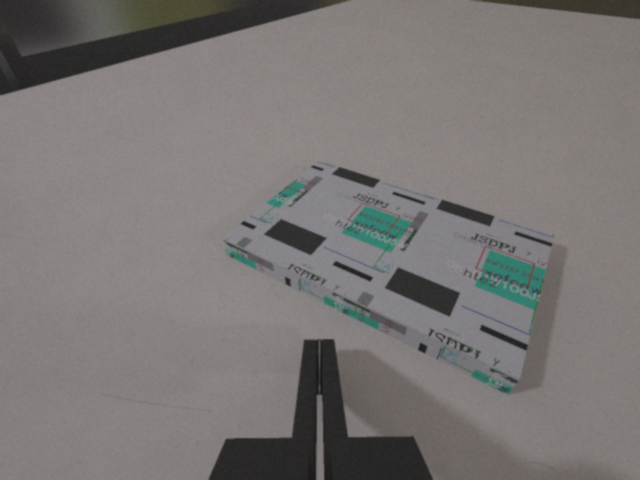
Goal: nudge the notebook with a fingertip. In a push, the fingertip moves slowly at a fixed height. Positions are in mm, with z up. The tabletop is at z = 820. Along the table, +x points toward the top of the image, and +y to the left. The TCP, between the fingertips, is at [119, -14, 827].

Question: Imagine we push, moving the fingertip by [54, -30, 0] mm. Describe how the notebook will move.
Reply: It slides along with almost no turn.
